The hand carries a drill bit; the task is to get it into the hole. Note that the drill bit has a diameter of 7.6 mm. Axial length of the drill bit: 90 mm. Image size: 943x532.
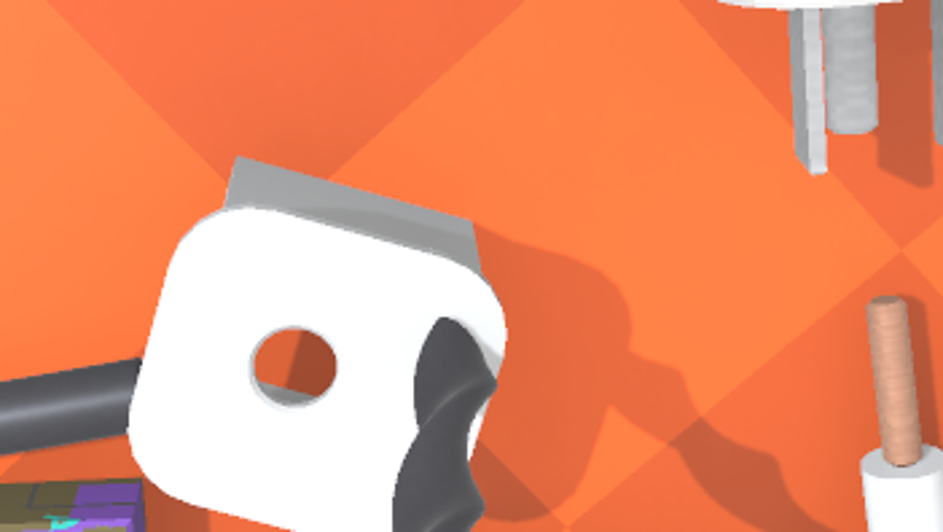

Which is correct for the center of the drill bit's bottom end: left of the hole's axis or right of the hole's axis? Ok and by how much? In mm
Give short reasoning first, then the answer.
Leading end at x=460, y=349, hole at x=295, y=370
Gap along the axis ≈ 0.6 mm
Pushed straight in, it lands at x=460, y=346
Its miss has a component of 165.4 px right
Scale that way ≈ 10.84 px/mm
Offset = 165.4 / 10.84 = 15.3 mm
Answer: 15.3 mm right
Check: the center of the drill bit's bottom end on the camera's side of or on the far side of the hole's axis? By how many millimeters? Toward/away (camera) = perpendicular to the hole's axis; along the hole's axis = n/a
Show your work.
Leading end at x=460, y=349, hole at x=295, y=370
Gap along the axis ≈ 0.6 mm
Pushed straight in, it lands at x=460, y=346
Its miss has a component of 18.6 px towards the camera
Scale that way ≈ 10.16 px/mm
Offset = 18.6 / 10.16 = 1.8 mm
Answer: 1.8 mm to the camera's side
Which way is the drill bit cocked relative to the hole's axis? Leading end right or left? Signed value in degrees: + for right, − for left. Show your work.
Leading end at x=460, y=349
20 mm back along its center line: x=444, y=470
If it were straight, that would be at x=472, y=434
The difference has a component of 29.1 px left
At about 12.12 px/mm, that's 29.1 / 12.12 = 2.4 mm
Its tail end leans asin(2.4 / 20) = 7° that way, so its leading end points right
Answer: 7
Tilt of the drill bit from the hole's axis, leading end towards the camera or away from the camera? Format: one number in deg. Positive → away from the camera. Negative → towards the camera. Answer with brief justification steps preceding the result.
If it were straight, the drill bit would be seen about 21° from end-on
It's seen about 30° from end-on
Its tail end leans 30 - 21 = 9° away from the camera, so its leading end points towards the camera
Answer: -9
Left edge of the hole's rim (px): x=253, y=371
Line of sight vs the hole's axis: 21°
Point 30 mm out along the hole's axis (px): x=284, y=508
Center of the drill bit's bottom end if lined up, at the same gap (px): x=295, y=372
